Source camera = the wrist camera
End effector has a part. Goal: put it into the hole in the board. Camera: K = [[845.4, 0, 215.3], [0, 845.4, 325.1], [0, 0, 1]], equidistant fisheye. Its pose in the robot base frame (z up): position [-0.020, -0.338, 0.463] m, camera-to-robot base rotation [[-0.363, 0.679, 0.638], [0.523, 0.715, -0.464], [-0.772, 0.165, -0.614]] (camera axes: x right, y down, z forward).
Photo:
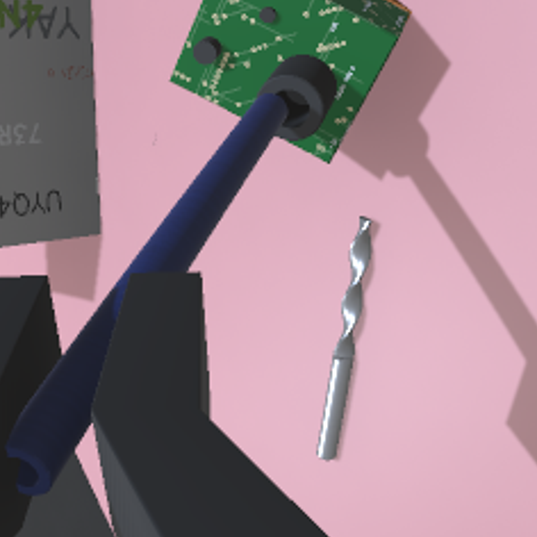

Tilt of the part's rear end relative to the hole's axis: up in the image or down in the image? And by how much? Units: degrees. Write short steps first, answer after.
Tip at (270, 109)
50 mm back along its center line: (194, 217)
If it were straight, that would be at (193, 218)
The difference has a component of 1.3 px up in the image
At about 5.45 px/mm, that's 1.3 / 5.45 = 0.2 mm
Its rear end leans asin(0.2 / 50) = 0° that way
So: 0 degrees
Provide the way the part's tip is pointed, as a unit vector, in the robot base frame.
[0.01, -0.60, -0.80]
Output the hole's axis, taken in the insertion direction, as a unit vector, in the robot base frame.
[0.00, -0.60, -0.80]
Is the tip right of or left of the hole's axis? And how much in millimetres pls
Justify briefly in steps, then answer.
Tip at (270, 109), hole at (289, 109)
Gap along the axis ≈ 6.9 mm
Pushed straight in, it lands at (278, 98)
Its miss has a component of 11.6 px left
Scale that way ≈ 4.51 px/mm
Offset = 11.6 / 4.51 = 2.6 mm
So: Left, 2.6 mm
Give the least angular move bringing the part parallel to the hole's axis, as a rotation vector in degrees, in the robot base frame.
[0, 0, 0]
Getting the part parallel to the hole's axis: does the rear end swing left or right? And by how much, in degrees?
0 degrees
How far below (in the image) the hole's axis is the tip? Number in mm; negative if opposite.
-2.0
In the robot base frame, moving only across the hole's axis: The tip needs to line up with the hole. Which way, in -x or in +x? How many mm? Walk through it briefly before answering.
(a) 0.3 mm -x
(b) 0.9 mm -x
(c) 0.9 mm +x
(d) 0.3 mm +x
Move right ≈ 2.6 mm, along [-0.38, 0.74, -0.56]
Move down in the image ≈ 2.0 mm, along [0.92, 0.30, -0.23]
x: 2.6 × -0.38 + 2.0 × 0.92 = 0.9 mm
So: c
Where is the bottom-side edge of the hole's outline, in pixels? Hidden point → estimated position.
(288, 128)
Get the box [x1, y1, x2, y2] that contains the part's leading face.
[253, 93, 287, 126]
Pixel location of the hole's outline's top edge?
(290, 89)
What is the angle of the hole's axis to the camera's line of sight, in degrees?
24 degrees
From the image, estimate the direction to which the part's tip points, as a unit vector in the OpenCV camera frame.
[0.30, -0.56, 0.77]
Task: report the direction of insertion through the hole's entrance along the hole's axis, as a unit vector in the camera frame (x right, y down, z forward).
[0.30, -0.56, 0.77]
